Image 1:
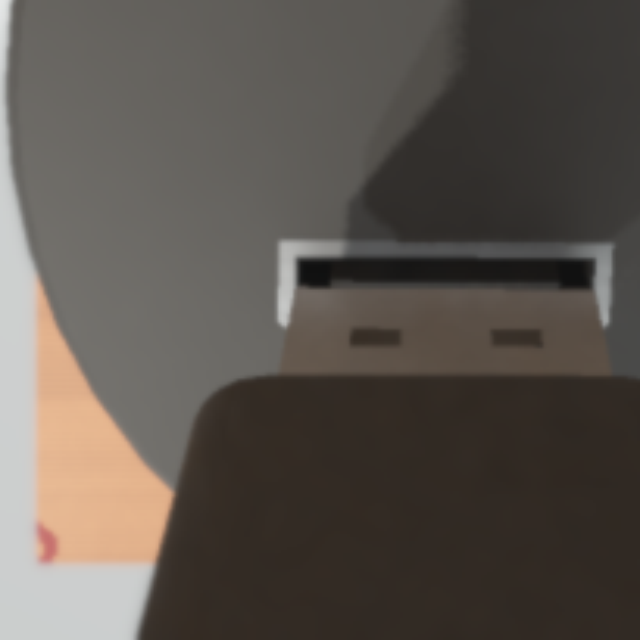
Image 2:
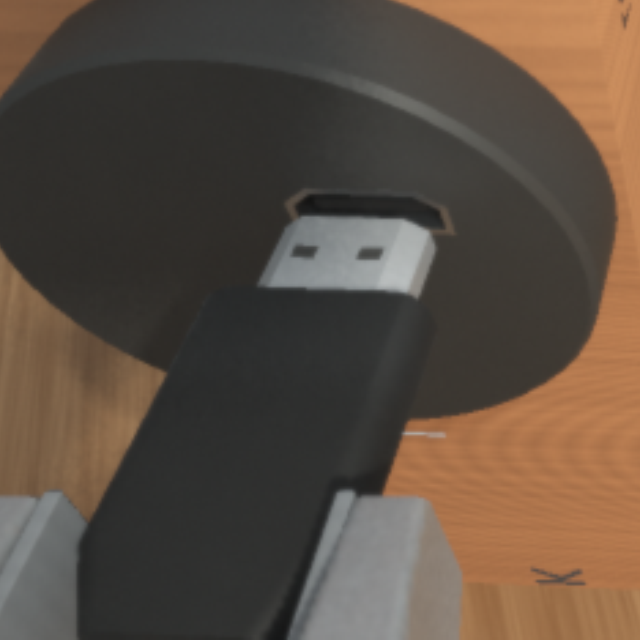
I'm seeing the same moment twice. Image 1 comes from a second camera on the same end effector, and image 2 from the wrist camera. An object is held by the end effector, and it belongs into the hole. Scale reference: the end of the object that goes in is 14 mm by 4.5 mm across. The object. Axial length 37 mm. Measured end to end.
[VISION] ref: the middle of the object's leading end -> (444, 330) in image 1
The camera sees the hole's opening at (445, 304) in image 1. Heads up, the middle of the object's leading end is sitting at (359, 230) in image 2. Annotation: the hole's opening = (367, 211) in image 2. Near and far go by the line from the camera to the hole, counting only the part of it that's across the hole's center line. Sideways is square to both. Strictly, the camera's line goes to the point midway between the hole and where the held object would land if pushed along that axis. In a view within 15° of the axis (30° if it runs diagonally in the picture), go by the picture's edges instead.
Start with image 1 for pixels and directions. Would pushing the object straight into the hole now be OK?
Yes. It's lined up and straight, so slide it straight in.
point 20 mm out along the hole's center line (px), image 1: (446, 611)
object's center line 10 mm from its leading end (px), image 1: (444, 469)
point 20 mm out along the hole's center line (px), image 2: (287, 399)
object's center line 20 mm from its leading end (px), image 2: (276, 424)
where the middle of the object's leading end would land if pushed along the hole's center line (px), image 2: (368, 211)
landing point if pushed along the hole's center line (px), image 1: (444, 304)
